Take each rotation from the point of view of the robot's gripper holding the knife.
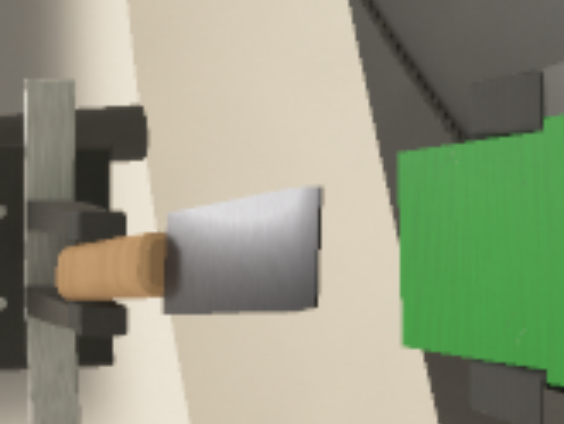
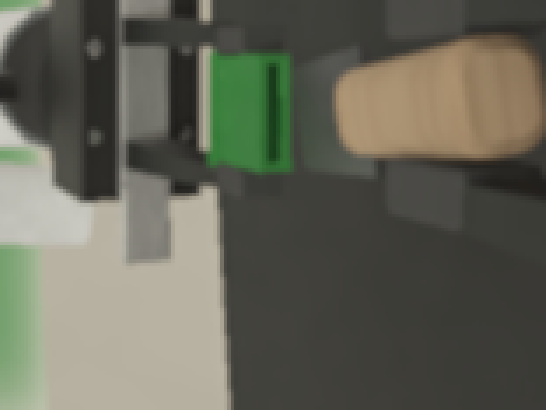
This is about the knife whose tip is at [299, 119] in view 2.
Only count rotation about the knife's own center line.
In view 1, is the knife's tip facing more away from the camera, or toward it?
Toward
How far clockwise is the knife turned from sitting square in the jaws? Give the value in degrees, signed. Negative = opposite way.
-7
